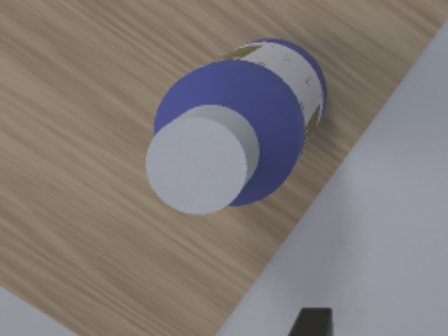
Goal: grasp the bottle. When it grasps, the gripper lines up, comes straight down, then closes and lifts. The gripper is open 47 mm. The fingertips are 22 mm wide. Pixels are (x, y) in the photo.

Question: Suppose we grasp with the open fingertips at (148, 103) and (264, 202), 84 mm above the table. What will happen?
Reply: It's held firmly, and lifts cleanly.
